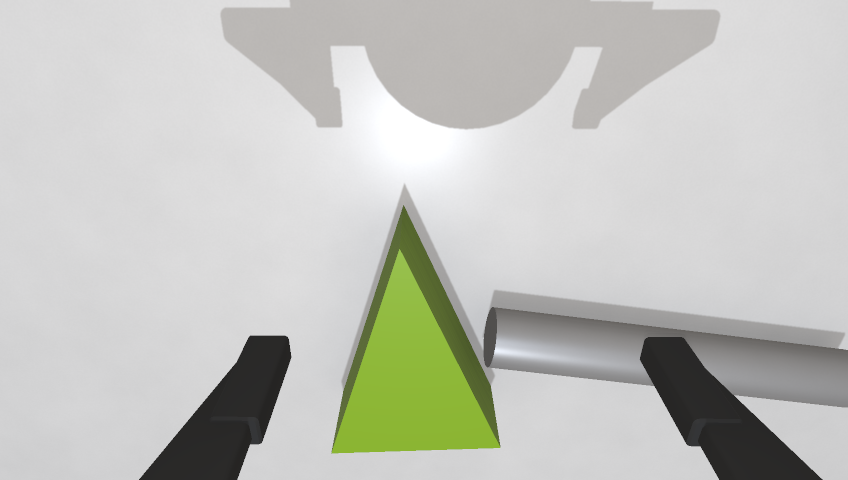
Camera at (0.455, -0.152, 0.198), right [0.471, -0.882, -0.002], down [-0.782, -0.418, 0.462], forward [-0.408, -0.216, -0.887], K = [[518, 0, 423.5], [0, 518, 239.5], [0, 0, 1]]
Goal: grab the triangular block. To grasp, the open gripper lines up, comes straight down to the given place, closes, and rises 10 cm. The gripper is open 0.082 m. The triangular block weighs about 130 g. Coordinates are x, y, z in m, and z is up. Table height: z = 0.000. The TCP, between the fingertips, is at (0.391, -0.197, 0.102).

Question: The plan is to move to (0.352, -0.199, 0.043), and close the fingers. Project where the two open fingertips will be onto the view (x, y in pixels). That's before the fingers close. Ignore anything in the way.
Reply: (293, 317) and (517, 318)

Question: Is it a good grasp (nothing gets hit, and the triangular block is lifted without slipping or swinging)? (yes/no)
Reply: no
